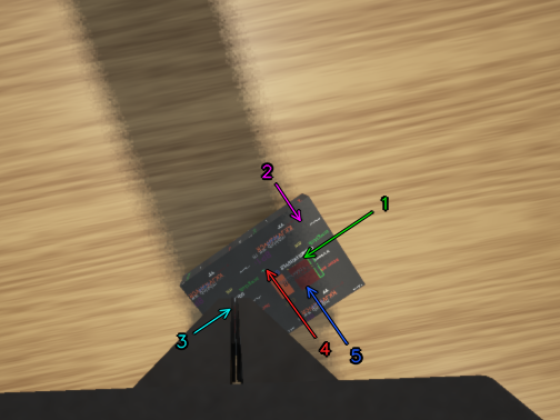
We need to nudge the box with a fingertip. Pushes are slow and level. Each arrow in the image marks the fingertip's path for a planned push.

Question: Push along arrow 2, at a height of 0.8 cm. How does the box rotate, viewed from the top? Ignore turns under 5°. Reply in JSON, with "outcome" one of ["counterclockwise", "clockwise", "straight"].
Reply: {"outcome": "clockwise"}
